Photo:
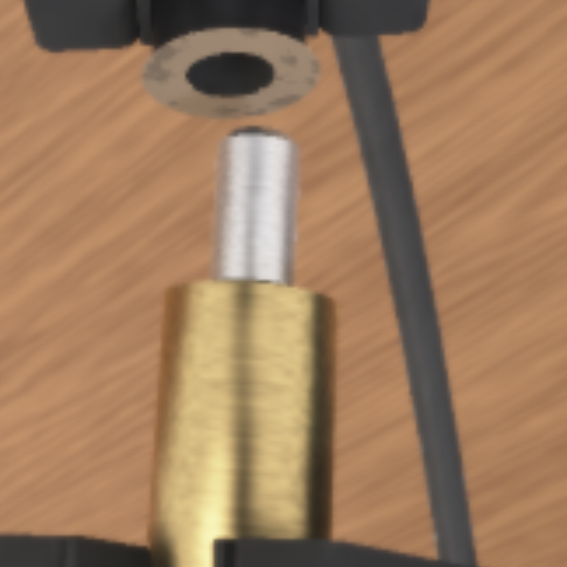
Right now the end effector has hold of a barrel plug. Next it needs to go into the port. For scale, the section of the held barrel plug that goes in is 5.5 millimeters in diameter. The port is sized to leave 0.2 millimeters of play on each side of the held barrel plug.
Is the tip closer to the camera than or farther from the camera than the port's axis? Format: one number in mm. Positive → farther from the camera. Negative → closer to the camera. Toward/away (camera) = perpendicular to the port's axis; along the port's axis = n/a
3
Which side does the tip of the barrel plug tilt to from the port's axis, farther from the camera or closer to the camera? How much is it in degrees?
12° closer
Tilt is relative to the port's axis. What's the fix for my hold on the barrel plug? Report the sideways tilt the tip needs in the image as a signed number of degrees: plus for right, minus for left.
-6°
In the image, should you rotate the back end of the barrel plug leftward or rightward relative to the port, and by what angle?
Rightward, 6°
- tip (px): (259,135)
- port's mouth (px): (230,74)
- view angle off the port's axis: 60°
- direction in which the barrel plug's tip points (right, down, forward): [0.08, -0.92, 0.39]
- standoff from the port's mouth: 3 mm
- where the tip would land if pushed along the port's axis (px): (256,93)
